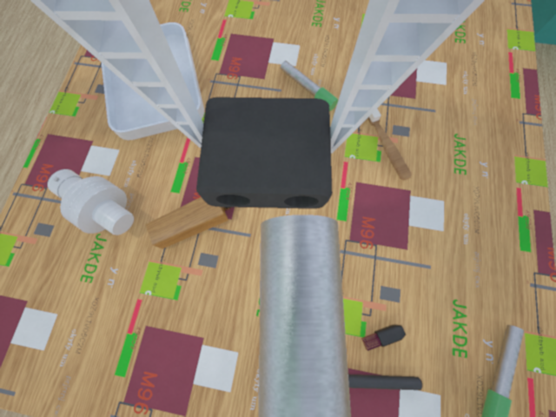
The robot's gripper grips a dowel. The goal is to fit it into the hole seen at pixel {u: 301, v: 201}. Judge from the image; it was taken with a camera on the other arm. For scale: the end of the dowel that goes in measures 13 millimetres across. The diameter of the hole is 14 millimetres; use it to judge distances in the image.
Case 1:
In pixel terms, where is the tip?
[298, 225]

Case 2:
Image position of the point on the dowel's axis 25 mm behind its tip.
[303, 392]

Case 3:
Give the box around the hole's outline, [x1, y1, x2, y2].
[284, 196, 318, 207]

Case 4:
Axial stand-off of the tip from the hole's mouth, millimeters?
24.8 mm

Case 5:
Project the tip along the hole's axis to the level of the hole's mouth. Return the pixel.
[299, 101]

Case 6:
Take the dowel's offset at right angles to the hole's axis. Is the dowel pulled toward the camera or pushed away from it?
pulled

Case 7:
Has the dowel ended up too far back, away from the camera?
No

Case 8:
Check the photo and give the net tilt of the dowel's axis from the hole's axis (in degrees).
2°
